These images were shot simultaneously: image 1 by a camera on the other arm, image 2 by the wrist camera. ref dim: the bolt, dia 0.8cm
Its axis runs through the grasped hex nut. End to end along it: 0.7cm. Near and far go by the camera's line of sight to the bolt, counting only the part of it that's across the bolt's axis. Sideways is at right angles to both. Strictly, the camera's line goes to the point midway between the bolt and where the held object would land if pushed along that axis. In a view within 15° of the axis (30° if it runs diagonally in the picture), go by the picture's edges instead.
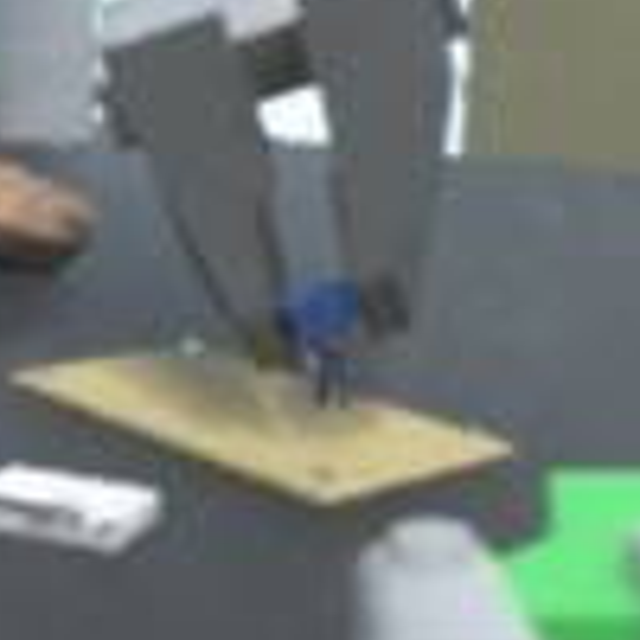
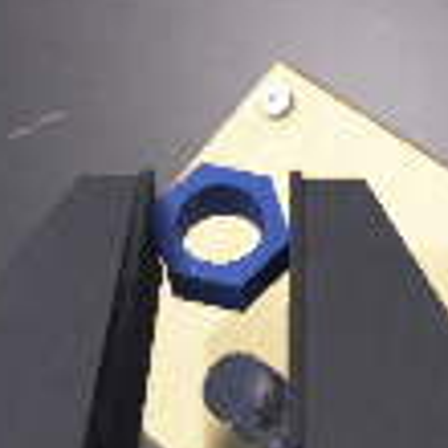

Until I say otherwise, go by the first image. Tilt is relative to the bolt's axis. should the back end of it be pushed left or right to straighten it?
right

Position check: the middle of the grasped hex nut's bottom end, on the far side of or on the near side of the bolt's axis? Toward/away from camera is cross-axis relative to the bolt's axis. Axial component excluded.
near side

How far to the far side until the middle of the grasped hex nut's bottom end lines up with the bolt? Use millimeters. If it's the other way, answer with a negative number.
13

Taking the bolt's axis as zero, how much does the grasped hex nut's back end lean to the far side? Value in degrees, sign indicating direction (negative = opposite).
-1.5
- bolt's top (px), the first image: [329, 333]
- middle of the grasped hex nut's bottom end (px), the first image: [327, 328]
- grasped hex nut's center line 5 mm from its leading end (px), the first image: [318, 302]
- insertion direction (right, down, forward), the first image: [-0.05, 0.98, 0.18]
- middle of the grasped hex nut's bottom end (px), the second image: [223, 252]
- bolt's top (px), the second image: [234, 385]
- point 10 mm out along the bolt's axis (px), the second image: [191, 355]
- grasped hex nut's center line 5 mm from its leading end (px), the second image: [221, 230]
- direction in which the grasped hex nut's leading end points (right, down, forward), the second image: [0.00, 0.58, 0.82]
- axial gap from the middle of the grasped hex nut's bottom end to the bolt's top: 4 mm
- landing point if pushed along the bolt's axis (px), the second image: [239, 266]
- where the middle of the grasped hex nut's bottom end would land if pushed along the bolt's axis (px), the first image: [325, 349]

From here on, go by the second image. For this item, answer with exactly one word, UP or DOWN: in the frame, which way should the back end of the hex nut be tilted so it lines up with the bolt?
DOWN

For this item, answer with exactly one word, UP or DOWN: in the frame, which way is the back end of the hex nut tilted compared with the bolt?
UP
